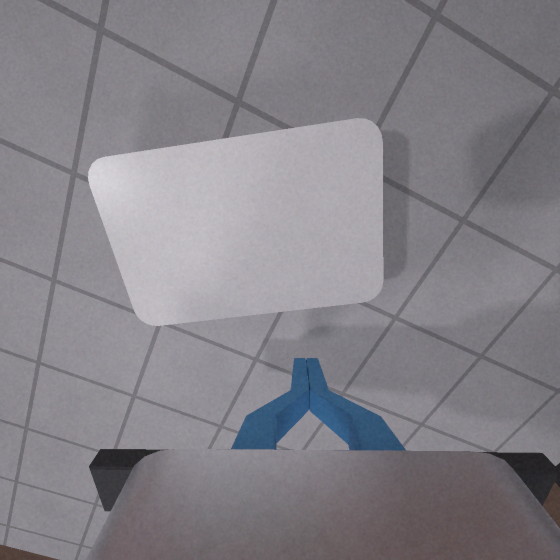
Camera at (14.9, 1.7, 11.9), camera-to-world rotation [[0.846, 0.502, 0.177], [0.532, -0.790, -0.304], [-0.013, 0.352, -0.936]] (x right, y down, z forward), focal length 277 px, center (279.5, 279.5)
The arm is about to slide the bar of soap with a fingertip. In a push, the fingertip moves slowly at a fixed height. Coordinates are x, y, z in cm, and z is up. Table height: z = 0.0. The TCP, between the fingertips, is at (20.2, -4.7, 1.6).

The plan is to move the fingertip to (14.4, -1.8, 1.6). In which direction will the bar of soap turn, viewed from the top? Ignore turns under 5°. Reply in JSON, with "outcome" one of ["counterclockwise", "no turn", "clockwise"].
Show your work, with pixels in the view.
The push goes from (305, 368) to (222, 251).
In the view, it goes mostly up.
The center of mass is at (249, 228).
The push's line passes left of the center of mass.
Pushing up, left of the center of mass, turns it clockwise.
Answer: {"outcome": "clockwise"}

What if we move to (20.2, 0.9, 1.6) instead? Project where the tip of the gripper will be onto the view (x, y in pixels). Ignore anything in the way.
(384, 271)

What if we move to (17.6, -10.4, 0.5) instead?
(205, 407)
